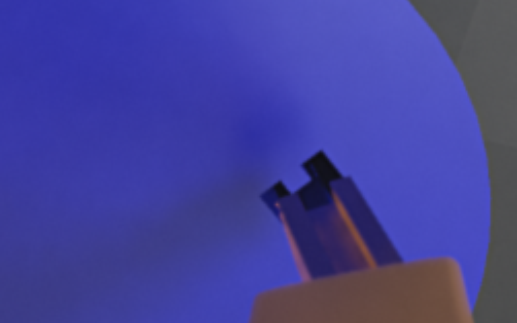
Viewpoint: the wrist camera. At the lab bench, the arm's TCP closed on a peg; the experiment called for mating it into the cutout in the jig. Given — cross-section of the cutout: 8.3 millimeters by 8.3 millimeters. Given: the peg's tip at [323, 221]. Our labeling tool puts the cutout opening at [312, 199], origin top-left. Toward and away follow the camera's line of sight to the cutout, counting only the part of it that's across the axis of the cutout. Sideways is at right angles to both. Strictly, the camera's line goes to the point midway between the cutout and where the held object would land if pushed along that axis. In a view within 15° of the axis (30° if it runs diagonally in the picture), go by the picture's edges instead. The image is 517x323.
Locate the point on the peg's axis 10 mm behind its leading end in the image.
[342, 259]
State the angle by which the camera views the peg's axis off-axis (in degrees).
23 deg
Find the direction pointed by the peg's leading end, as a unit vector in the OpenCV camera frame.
[-0.21, -0.31, 0.93]
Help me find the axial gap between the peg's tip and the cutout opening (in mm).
11.7 mm
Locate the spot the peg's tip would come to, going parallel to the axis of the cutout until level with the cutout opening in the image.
[297, 173]
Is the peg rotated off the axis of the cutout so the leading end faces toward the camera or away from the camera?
Away
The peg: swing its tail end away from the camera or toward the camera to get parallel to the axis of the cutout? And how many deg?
Away, 7 deg
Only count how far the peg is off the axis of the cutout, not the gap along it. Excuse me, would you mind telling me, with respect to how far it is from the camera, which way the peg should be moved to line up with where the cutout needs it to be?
Farther from the camera
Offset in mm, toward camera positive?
3.6 mm
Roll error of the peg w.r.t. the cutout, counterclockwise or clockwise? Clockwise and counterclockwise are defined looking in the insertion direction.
Clockwise
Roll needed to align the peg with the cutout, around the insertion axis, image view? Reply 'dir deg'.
ccw 20
